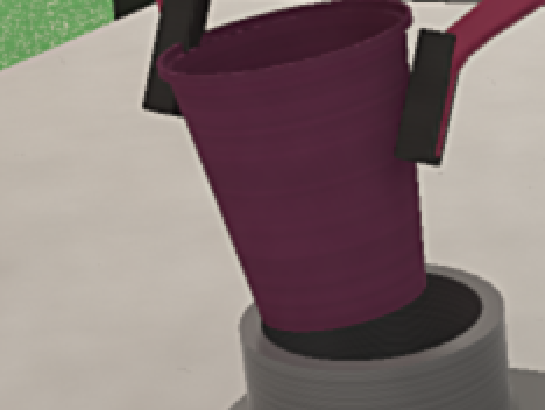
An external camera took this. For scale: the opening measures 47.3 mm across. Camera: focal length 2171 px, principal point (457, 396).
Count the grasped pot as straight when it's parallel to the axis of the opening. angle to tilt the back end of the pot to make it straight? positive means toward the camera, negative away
+4°
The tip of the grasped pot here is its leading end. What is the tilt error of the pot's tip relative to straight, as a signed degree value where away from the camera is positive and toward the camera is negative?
-4°
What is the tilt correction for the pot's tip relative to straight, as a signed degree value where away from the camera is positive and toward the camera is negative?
+4°
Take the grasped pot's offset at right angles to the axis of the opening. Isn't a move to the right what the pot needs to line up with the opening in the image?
Yes
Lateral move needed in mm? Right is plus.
5.7 mm
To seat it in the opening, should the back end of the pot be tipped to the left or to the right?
right
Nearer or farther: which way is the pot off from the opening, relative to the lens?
Farther
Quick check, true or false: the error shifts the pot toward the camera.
False
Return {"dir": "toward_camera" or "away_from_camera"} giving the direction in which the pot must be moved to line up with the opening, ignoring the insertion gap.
{"dir": "toward_camera"}
